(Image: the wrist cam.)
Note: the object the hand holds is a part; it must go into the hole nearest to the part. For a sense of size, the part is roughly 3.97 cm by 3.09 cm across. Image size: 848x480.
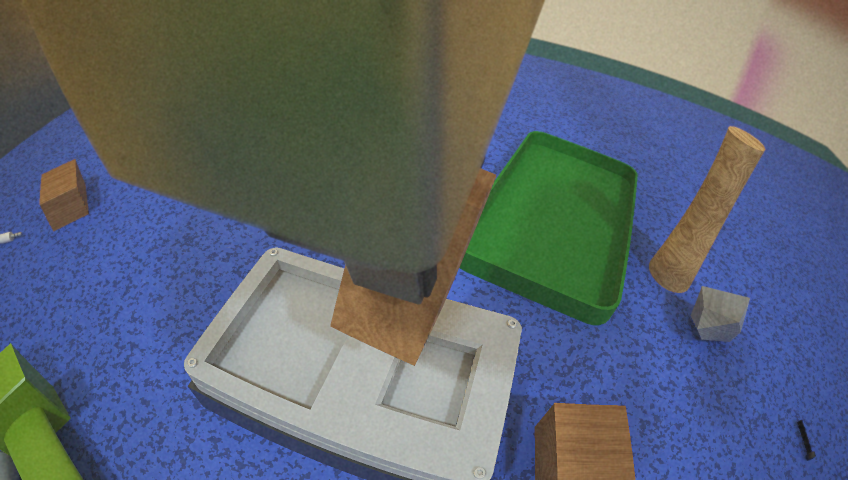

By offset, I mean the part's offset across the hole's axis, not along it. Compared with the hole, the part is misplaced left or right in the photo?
Left
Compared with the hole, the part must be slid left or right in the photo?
Right
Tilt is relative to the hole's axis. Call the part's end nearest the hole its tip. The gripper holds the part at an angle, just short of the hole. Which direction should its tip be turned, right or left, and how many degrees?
Right, 11 degrees
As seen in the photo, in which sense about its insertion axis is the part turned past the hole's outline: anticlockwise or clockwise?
clockwise
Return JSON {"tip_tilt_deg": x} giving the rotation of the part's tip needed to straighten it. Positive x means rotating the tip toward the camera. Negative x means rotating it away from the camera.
{"tip_tilt_deg": -17}
